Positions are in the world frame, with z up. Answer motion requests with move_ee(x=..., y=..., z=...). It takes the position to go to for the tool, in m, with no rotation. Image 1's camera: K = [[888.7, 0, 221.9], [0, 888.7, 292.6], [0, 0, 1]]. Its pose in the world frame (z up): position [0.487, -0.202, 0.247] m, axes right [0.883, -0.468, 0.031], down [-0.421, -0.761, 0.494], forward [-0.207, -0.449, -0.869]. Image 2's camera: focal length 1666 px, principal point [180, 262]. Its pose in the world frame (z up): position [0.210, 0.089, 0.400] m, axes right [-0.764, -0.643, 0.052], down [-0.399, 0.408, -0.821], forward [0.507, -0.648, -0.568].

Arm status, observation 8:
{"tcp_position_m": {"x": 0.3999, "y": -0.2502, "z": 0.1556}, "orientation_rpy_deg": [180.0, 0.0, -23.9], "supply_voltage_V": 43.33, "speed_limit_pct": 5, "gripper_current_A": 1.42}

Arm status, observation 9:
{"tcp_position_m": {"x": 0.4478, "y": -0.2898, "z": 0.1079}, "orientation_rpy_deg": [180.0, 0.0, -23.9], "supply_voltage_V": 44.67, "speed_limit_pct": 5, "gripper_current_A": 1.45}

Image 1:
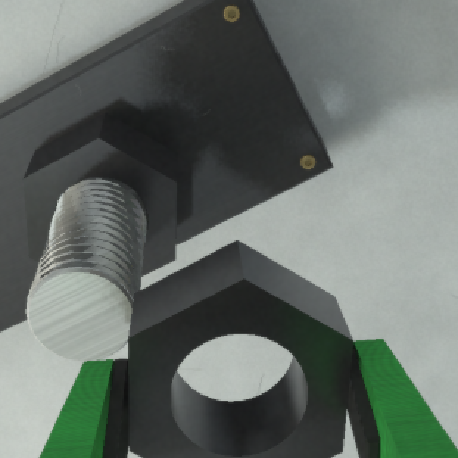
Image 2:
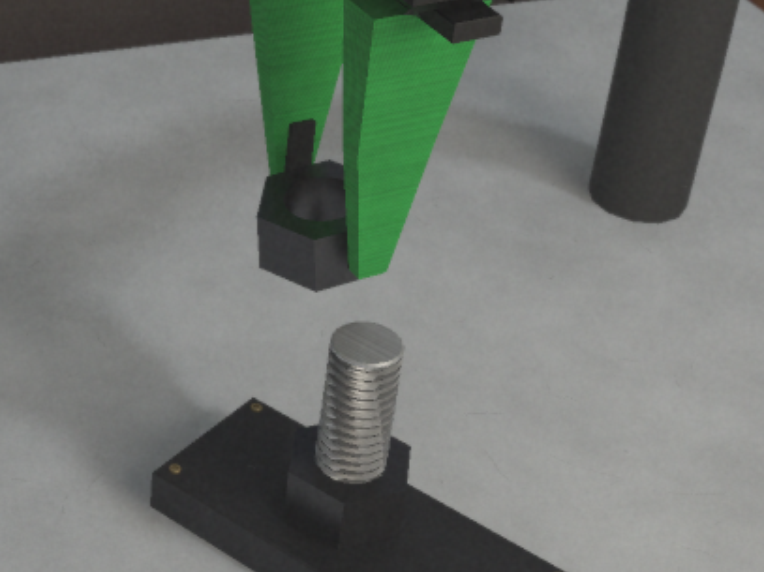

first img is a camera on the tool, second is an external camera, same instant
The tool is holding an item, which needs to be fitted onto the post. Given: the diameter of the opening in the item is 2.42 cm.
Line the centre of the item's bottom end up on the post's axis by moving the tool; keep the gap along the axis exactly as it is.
move_ee(x=0.4194, y=-0.2766, z=0.1079)
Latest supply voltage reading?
44.67 V
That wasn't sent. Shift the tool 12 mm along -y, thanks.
move_ee(x=0.4478, y=-0.3018, z=0.1079)
